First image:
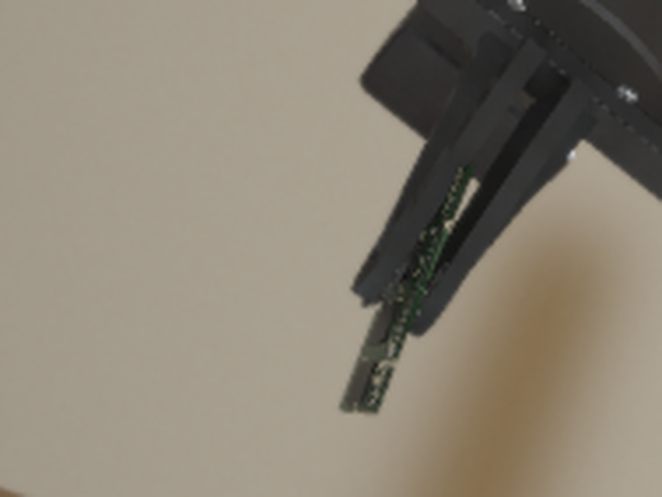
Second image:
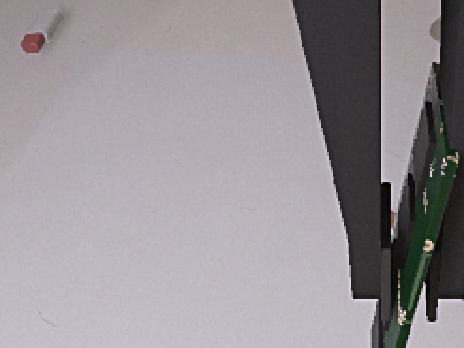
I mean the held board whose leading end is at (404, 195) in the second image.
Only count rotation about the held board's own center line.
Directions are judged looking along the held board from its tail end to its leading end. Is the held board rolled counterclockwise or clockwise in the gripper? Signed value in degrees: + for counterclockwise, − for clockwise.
-10
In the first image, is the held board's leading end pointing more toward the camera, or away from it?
Toward
